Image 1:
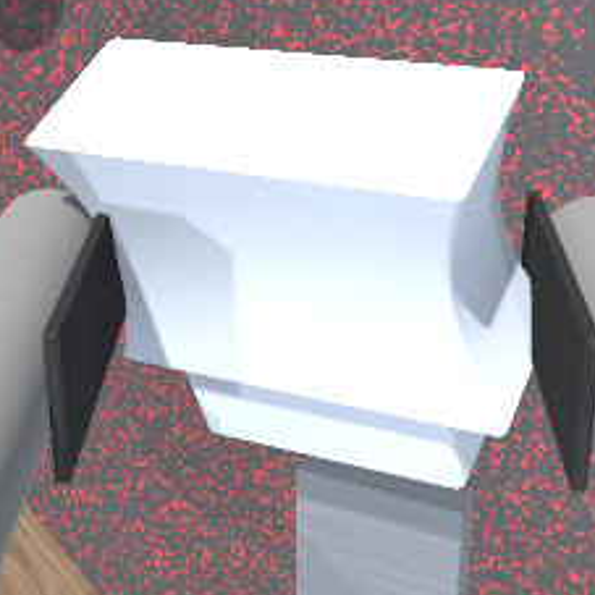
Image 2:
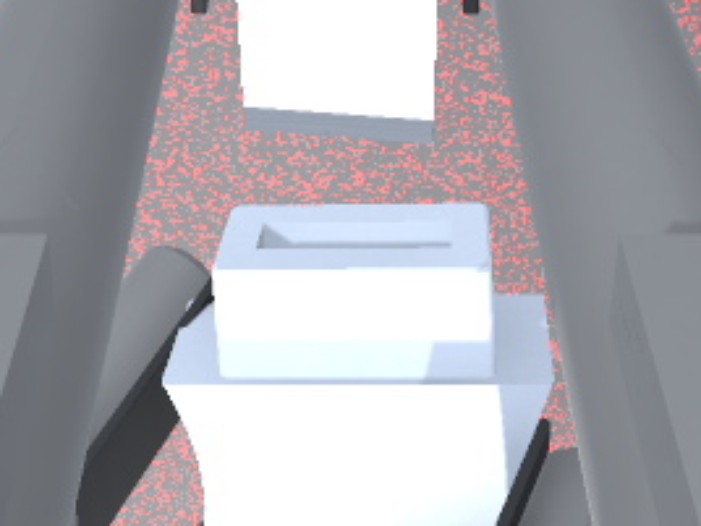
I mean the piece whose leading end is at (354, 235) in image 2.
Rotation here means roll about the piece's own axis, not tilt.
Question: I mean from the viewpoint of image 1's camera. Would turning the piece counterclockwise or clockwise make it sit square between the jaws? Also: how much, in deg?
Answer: Counterclockwise, 23°

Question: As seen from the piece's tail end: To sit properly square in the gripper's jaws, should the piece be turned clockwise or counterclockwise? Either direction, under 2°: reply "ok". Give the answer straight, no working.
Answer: Counterclockwise

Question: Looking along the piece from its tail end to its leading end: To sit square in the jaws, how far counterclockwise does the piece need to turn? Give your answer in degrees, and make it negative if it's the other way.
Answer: 23

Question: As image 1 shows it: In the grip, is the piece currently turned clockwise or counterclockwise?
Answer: Clockwise
